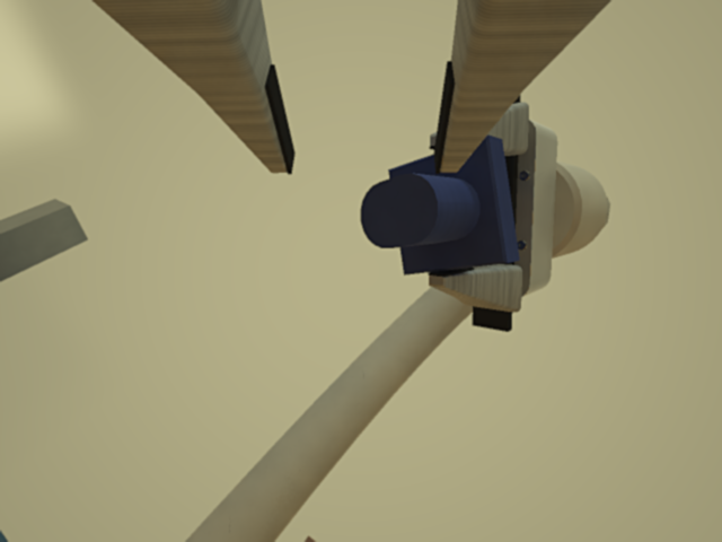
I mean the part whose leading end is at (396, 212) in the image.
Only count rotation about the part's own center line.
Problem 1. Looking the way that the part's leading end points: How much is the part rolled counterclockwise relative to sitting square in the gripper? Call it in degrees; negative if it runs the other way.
-10.5
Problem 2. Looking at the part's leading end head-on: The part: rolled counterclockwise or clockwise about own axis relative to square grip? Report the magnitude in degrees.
counterclockwise, 10.5°
